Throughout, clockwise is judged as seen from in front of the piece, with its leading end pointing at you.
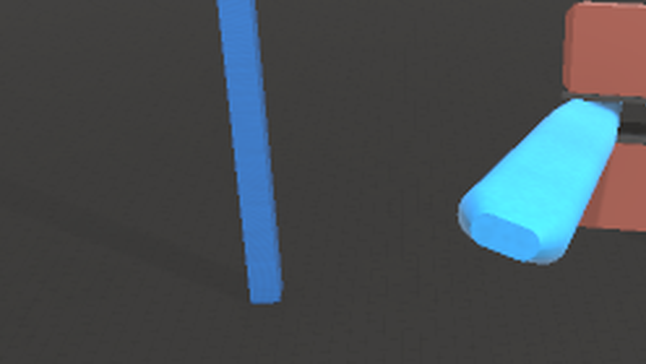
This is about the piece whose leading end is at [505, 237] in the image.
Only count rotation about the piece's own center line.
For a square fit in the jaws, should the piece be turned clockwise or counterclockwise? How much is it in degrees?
Counterclockwise, 18°
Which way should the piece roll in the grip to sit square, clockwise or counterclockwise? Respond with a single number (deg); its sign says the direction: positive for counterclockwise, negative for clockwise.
+18
